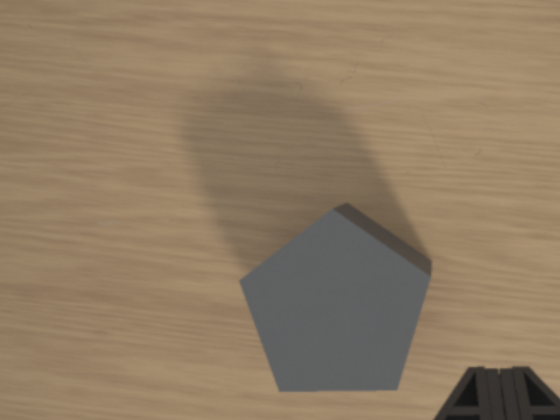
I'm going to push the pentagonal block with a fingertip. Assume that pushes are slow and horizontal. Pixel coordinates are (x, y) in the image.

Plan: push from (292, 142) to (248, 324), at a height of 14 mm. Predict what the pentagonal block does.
It slides, and turns counterclockwise by about 30° (seen from above).
